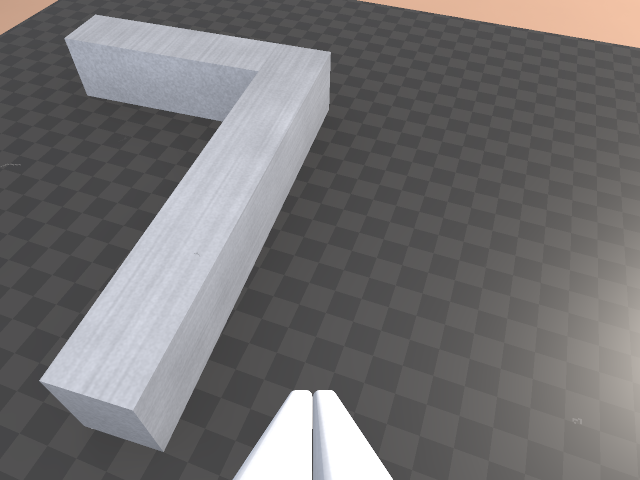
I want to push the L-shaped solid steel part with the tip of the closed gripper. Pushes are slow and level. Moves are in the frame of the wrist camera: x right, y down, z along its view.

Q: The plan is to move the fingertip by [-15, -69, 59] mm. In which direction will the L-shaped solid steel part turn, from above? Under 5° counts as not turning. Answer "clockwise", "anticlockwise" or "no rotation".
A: no rotation

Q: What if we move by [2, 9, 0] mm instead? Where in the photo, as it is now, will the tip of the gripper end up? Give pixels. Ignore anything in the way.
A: [321, 441]
